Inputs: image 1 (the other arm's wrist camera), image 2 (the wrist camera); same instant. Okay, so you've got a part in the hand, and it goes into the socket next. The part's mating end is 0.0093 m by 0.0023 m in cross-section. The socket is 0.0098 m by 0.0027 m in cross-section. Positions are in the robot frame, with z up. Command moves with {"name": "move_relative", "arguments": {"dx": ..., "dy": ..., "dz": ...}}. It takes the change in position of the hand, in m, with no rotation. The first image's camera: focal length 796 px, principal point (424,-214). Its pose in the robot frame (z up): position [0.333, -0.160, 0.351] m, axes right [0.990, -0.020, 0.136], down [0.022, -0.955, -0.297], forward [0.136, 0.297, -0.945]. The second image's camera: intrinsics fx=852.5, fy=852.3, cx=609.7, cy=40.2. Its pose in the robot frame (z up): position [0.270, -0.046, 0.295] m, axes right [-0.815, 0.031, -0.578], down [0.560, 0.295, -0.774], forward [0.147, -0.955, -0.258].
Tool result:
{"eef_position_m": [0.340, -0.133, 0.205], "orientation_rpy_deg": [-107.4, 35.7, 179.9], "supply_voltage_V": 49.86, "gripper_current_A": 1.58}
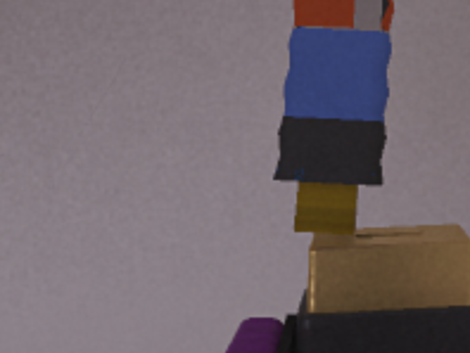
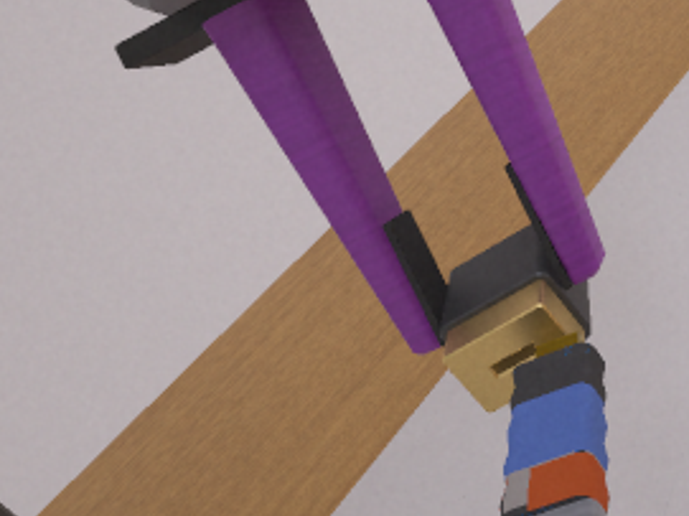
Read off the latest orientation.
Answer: [-107.4, 35.7, 179.9]

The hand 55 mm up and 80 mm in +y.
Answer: {"name": "move_relative", "arguments": {"dx": 0.000, "dy": 0.080, "dz": 0.055}}
